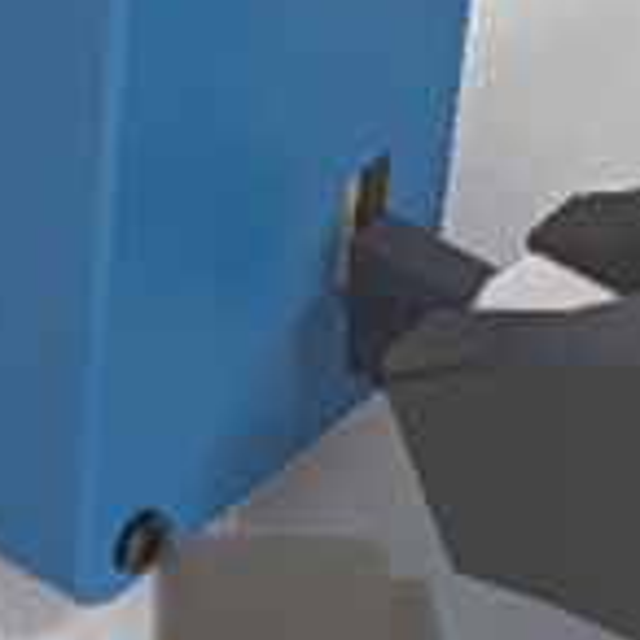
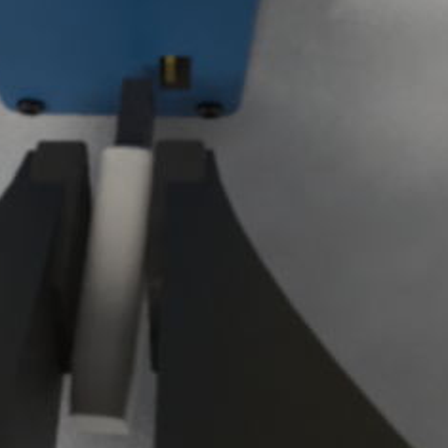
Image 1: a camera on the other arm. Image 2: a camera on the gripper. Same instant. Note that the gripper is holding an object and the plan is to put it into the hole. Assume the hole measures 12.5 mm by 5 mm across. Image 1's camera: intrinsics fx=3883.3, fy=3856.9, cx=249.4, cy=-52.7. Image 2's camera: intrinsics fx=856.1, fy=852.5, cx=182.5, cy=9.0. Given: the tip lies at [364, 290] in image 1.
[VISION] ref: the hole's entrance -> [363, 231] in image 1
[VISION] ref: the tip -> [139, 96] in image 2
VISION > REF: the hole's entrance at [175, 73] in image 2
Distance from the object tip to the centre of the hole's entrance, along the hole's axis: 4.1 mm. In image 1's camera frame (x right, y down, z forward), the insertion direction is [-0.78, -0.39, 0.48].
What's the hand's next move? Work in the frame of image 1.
Tilt the object's tail end 5 deg away from the camera, pivoting on its tip. Shift the object 3.6 mm up in the image and 4.0 mm away from the camera. Then guide it straight in.
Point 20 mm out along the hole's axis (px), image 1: [594, 354]
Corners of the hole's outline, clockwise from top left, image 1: [350, 177], [392, 147], [376, 283], [335, 314]
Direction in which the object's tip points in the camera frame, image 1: [-0.74, -0.36, 0.56]
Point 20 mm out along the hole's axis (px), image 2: [172, 197]
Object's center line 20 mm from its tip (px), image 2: [124, 221]
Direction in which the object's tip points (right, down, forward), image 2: [0.08, -0.83, 0.55]
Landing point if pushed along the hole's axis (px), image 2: [140, 72]
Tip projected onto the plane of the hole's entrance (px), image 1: [317, 264]
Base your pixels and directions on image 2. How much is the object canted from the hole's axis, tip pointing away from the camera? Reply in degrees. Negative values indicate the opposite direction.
+3
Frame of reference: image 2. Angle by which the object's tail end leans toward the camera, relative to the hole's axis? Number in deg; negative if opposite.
+3
